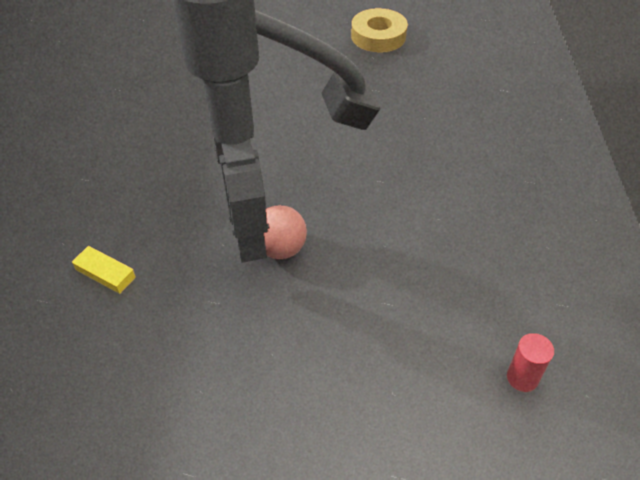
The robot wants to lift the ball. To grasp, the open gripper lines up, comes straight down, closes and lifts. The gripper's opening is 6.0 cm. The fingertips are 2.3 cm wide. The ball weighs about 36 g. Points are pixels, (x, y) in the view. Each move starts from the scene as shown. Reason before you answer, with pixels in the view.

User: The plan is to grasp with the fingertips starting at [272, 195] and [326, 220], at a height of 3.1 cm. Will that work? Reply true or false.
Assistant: Way in: clear.
The fingers overlap it by 0.9 cm from their tips.
They meet a corner or a slope.
That's too steep for friction to hold.
Answer: false

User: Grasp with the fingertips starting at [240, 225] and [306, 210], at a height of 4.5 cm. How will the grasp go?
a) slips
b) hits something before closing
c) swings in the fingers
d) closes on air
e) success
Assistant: Way in: clear.
The fingers overlap it by 0.3 cm from their tips.
They meet a corner or a slope.
That's too steep for friction to hold.
Answer: a

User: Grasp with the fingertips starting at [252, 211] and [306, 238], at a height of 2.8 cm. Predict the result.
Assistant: Way in: clear.
The fingers overlap it by 2.0 cm from their tips.
Width at the pads: 4.7 cm
Once gripped, the pads press on it about 10° from head-on.
Weight: about 36 g
Center of mass: [279, 232], 0.4 cm horizontally from the middle of where it's gripped
The pads can hold that.
Answer: It's held firmly, and lifts cleanly.

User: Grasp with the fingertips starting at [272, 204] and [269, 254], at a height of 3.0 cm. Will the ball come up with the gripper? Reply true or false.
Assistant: Way in: clear.
The fingers overlap it by 1.9 cm from their tips.
Width at the pads: 4.6 cm
Once gripped, the pads press on it about 10° from head-on.
Weight: about 36 g
Center of mass: [279, 232], 0.8 cm horizontally from the middle of where it's gripped
The pads can hold that.
Answer: true

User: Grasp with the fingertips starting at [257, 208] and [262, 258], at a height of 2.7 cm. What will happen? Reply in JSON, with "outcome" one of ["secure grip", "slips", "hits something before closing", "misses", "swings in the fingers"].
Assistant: Way in: clear.
The fingers overlap it by 2.0 cm from their tips.
Width at the pads: 4.5 cm
Once gripped, the pads press on it about 20° from head-on.
Weight: about 36 g
Center of mass: [279, 232], 1.5 cm horizontally from the middle of where it's gripped
The pads can hold that.
Answer: {"outcome": "secure grip"}
